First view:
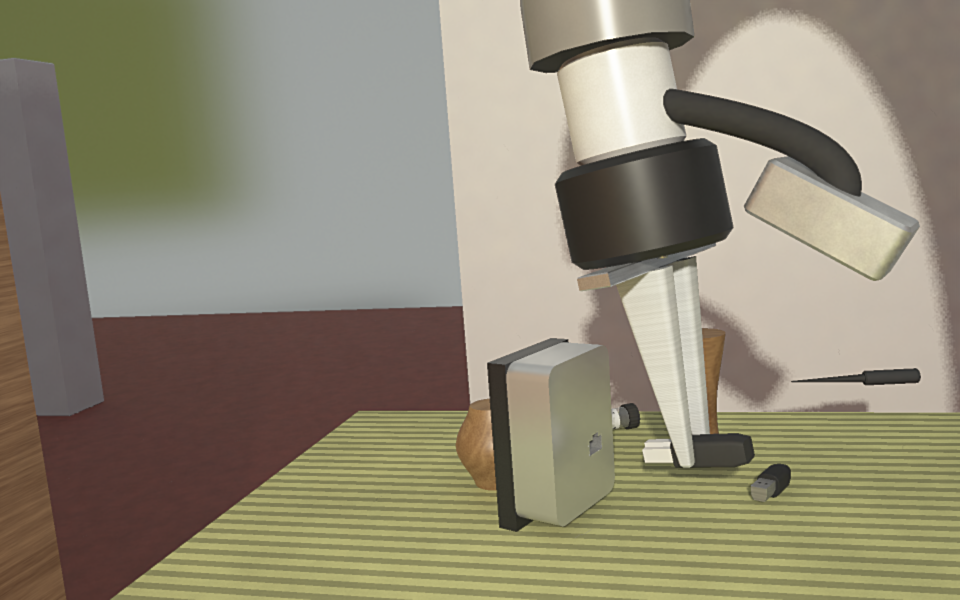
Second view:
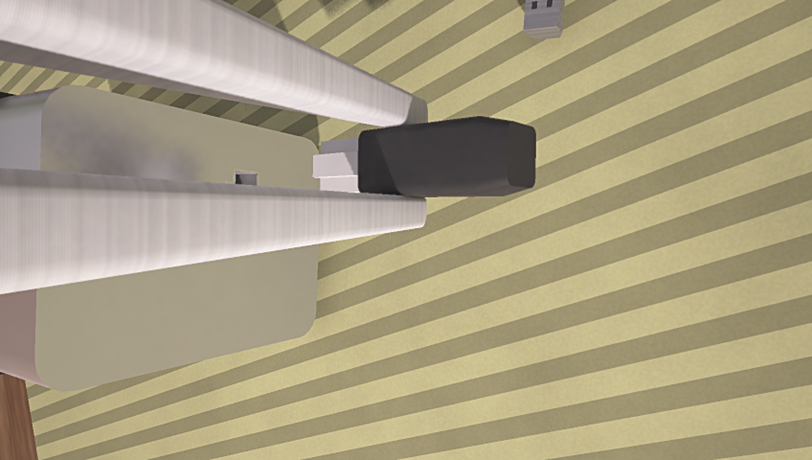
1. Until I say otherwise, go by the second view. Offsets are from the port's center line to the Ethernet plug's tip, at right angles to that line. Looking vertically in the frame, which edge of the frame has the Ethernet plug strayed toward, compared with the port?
The top edge
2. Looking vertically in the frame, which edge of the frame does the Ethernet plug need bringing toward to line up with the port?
The bottom edge
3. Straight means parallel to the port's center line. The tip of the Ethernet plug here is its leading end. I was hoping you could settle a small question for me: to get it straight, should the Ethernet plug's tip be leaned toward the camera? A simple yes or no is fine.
Yes
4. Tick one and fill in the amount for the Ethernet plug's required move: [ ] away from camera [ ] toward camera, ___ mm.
Toward camera, 2.7 mm
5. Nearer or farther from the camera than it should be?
farther
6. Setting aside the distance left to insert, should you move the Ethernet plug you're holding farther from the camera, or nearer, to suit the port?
Nearer
